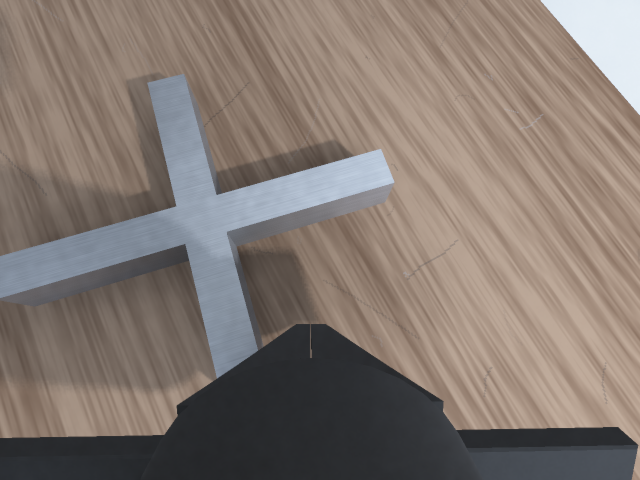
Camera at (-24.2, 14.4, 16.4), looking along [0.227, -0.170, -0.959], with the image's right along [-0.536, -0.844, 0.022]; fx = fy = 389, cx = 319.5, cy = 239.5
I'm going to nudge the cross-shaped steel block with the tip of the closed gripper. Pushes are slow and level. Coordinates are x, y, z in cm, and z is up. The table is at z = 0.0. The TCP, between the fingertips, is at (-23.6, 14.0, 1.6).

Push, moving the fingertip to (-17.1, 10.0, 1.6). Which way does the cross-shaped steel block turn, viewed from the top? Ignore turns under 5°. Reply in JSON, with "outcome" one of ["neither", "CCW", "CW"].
{"outcome": "CCW"}
